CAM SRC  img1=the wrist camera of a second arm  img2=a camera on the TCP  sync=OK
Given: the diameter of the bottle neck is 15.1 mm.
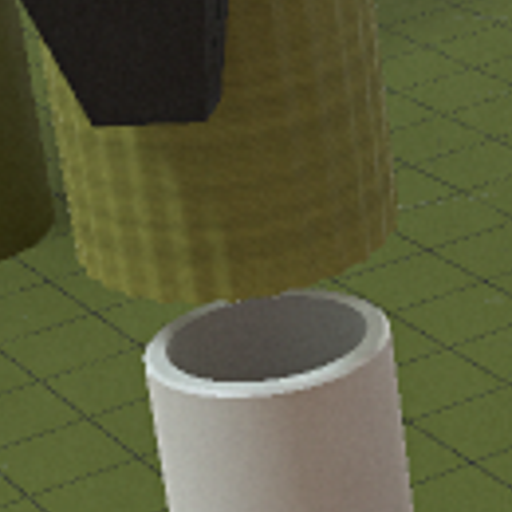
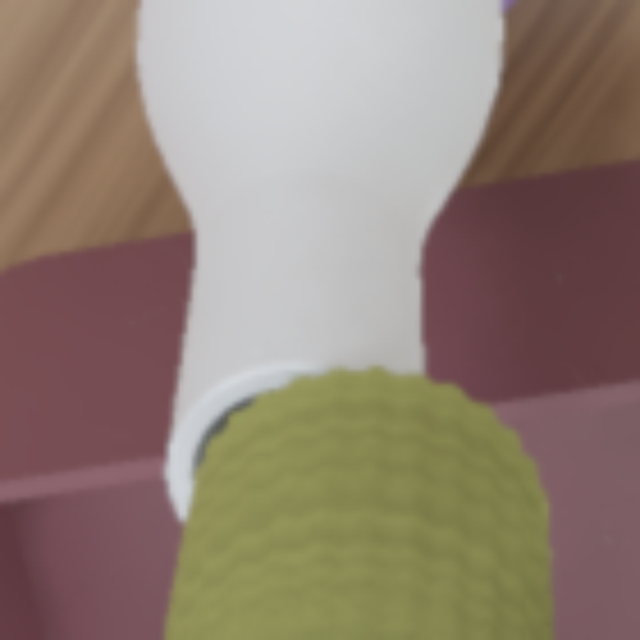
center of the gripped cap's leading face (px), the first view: (238, 230)
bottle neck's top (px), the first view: (266, 337)
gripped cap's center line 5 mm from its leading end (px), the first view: (227, 155)
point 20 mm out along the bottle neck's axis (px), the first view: (220, 25)
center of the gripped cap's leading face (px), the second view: (368, 518)
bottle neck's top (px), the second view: (296, 476)
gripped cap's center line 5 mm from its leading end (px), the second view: (363, 589)
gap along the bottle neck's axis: 5.4 mm
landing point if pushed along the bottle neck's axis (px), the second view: (368, 449)
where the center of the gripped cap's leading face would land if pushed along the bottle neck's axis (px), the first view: (250, 310)
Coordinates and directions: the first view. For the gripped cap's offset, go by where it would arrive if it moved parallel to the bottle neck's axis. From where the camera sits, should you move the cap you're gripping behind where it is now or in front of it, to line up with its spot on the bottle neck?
In front
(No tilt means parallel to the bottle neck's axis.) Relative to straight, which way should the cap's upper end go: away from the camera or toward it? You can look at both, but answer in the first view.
Its upper end should go away from the camera.
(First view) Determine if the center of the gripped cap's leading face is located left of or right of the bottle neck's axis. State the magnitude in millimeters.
left, 0.7 mm
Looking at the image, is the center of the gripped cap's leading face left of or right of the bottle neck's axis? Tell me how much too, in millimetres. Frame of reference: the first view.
left, 0.7 mm
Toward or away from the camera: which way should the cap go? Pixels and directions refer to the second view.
Away from the camera
